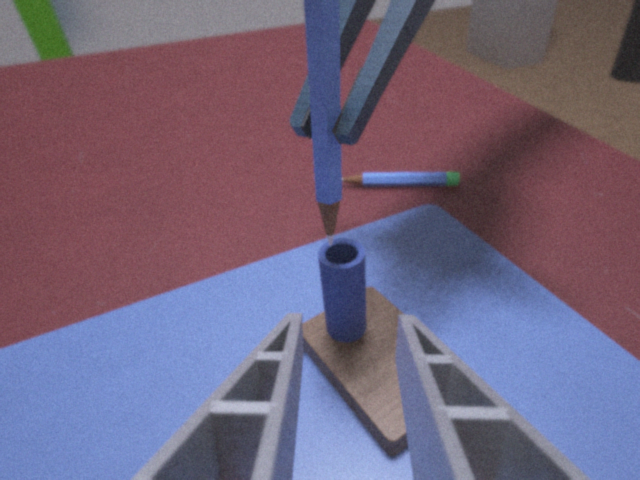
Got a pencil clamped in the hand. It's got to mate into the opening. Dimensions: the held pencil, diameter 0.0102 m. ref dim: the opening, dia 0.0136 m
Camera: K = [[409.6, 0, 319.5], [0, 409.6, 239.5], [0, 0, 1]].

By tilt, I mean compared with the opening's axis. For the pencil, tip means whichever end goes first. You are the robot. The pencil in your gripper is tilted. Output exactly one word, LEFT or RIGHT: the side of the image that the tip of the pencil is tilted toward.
LEFT

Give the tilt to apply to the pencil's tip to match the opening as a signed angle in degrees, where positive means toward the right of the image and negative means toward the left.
+2°

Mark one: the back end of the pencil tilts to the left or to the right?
right

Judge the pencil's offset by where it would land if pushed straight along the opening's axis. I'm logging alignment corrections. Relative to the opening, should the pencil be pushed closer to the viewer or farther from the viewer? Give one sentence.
It should be pushed farther from the viewer.

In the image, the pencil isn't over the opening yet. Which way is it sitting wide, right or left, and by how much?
Left, 4 mm

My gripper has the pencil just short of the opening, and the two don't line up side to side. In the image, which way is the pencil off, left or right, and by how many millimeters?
Left, 4 mm

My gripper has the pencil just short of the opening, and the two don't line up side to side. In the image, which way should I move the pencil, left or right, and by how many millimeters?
Right, 4 mm
